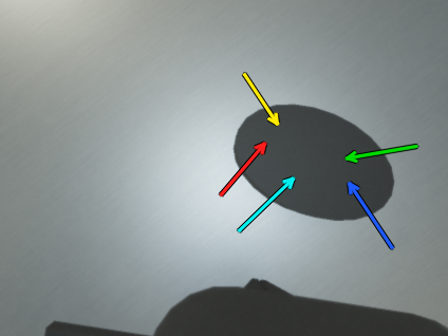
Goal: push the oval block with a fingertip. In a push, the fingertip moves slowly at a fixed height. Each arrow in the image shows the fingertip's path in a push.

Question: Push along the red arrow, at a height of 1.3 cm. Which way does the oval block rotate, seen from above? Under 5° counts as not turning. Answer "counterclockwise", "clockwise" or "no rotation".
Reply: clockwise
